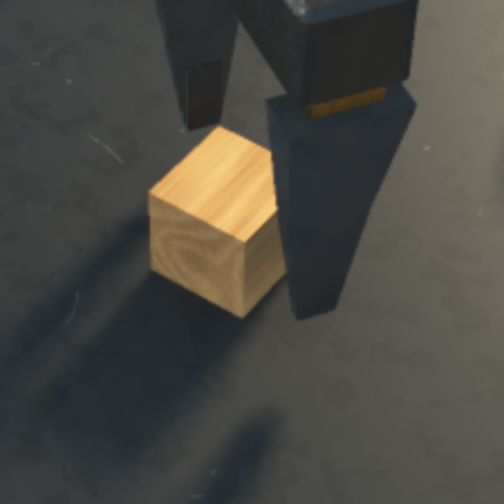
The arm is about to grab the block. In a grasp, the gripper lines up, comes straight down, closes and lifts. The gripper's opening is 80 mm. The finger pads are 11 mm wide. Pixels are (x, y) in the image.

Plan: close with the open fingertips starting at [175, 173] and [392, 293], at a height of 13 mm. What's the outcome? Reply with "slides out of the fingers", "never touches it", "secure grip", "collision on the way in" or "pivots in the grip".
secure grip
